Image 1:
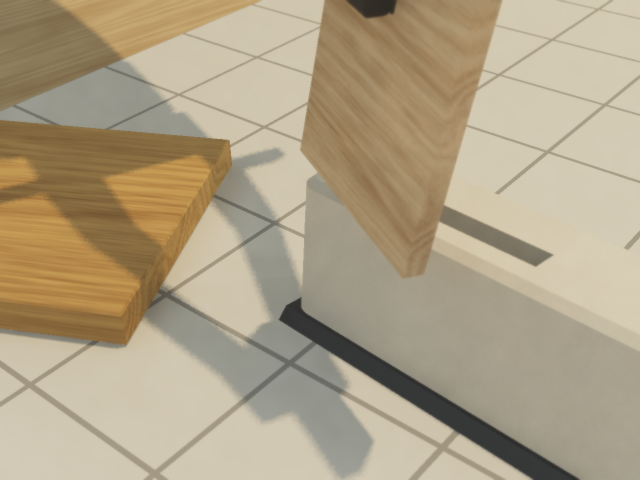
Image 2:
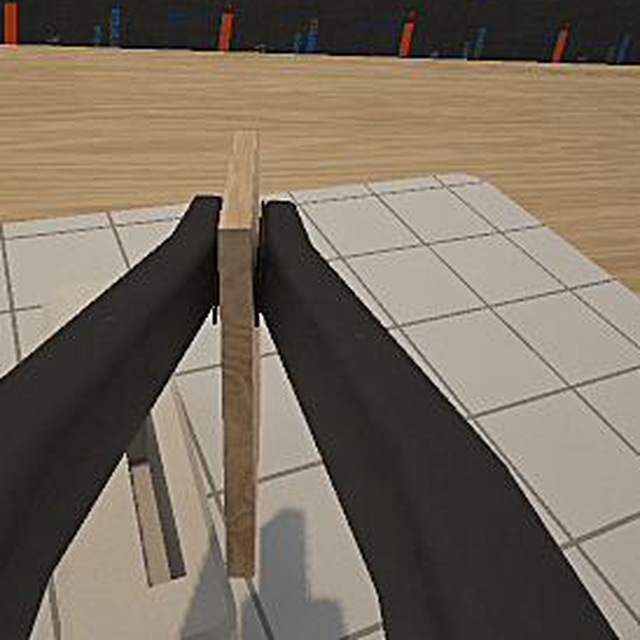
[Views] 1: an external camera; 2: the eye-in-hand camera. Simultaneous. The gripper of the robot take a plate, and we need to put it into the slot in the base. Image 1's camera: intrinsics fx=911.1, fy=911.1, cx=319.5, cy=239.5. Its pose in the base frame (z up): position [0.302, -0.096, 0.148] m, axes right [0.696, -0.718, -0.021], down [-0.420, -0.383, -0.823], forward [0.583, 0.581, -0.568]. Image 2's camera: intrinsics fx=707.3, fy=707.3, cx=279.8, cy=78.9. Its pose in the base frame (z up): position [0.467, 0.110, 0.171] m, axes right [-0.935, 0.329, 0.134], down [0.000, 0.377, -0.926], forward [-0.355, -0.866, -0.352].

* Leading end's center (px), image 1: [357, 208]
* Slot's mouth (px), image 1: [449, 216]
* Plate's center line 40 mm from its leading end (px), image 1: [395, 32]
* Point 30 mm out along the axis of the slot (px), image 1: [466, 87]
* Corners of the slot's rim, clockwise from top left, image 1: [356, 183], [376, 174], [554, 254], [535, 267]
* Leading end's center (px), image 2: [246, 472]
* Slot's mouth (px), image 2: [145, 467]
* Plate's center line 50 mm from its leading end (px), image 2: [243, 248]
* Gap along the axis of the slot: 5 mm
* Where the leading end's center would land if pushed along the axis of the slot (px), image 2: [245, 488]
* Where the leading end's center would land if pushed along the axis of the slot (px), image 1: [355, 226]

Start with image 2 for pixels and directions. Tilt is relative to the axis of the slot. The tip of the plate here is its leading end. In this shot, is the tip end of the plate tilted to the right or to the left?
It's tilted to the right.

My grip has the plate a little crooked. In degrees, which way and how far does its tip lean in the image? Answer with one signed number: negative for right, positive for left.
-2°

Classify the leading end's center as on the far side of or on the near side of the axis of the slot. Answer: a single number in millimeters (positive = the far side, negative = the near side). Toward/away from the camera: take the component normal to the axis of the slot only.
-6

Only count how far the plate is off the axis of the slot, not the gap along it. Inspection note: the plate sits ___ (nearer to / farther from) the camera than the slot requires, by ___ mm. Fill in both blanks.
Nearer to, 6 mm

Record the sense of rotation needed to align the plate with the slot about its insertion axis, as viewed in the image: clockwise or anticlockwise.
anticlockwise

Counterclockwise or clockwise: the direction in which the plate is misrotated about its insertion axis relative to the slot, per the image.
clockwise

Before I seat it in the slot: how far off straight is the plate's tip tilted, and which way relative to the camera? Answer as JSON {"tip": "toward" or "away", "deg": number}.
{"tip": "toward", "deg": 9}

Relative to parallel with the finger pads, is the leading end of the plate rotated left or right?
Right

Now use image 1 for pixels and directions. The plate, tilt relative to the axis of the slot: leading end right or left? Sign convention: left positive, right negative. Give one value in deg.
+7
